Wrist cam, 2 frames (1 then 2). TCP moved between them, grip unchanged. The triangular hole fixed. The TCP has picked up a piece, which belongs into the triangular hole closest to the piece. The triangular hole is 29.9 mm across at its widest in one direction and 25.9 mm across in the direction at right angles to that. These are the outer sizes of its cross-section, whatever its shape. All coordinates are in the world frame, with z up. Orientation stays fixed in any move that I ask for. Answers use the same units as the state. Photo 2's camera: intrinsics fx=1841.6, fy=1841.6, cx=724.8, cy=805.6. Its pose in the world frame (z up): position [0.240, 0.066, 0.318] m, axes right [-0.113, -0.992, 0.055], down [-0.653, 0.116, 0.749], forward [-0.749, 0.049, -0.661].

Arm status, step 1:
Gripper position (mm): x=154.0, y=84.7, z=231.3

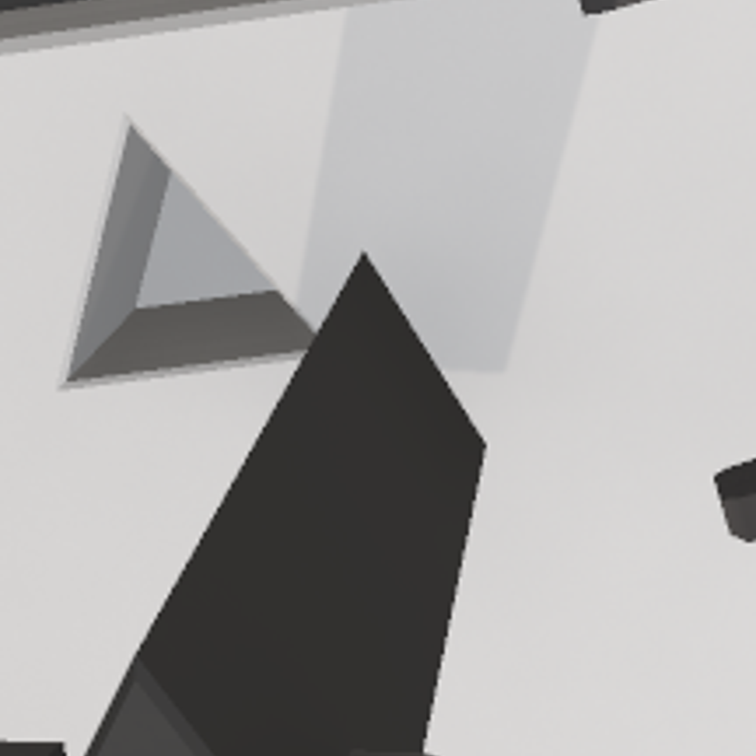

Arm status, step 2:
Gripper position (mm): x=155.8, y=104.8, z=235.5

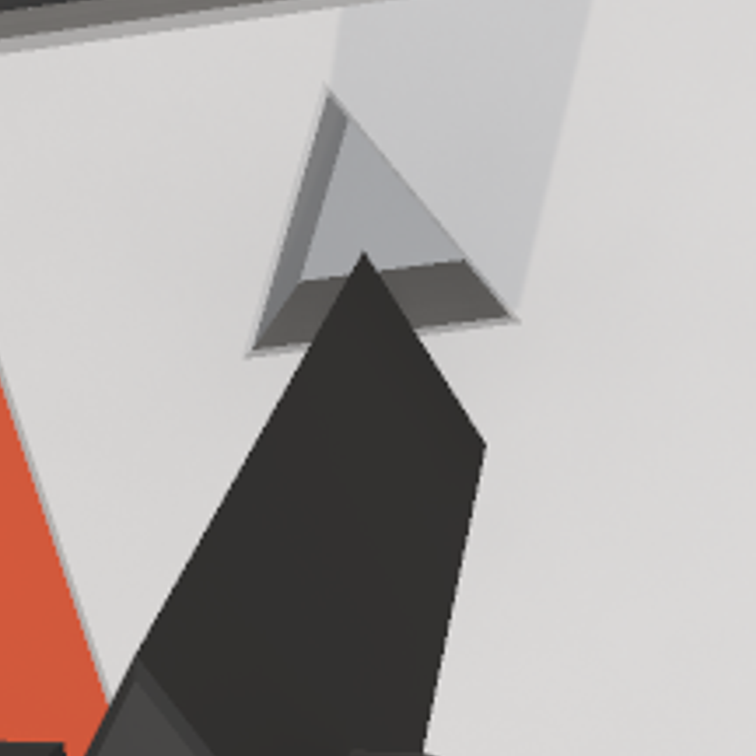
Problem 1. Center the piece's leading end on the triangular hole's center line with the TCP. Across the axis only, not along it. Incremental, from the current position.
x=10.3, y=0.1, z=-3.4
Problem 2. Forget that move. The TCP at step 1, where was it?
x=154.0, y=84.7, z=231.3
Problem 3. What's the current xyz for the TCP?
x=155.8, y=104.8, z=235.5
